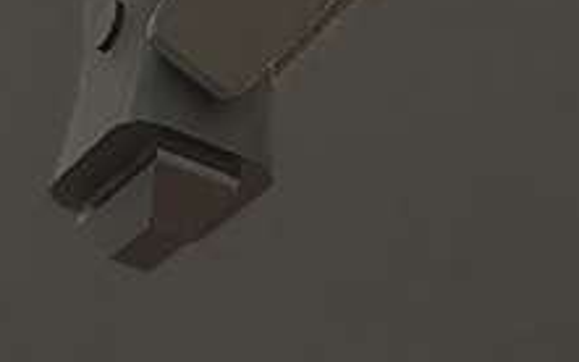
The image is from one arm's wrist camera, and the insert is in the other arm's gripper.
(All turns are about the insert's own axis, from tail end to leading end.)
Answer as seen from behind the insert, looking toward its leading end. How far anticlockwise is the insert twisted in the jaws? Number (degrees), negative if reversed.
+7
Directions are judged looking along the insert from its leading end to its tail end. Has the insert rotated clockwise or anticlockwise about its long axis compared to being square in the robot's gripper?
Clockwise
